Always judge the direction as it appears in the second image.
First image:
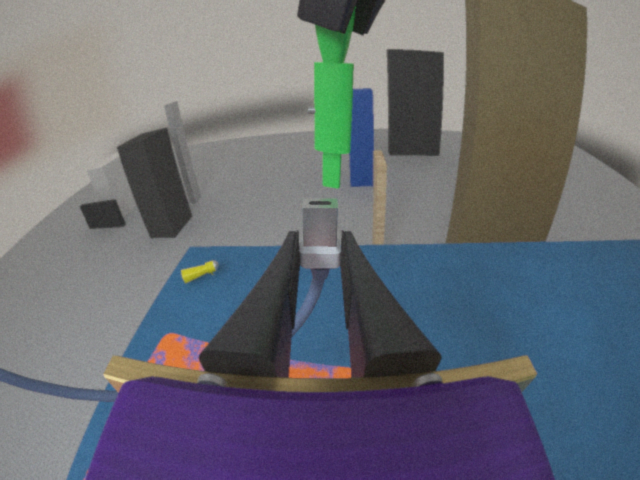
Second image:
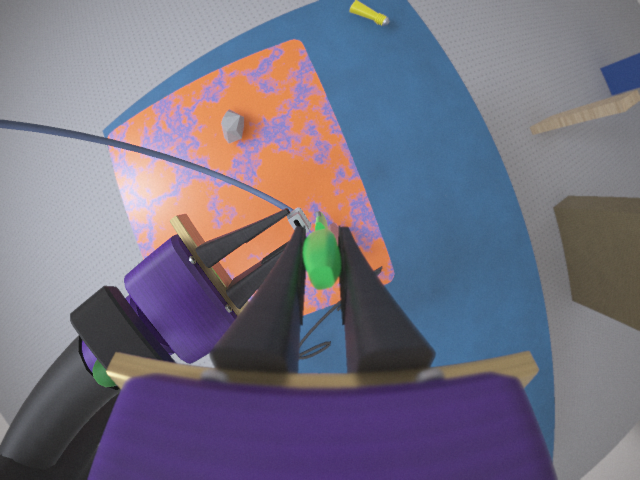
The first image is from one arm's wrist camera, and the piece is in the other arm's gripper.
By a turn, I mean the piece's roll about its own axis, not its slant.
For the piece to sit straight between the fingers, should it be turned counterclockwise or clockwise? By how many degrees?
14° clockwise
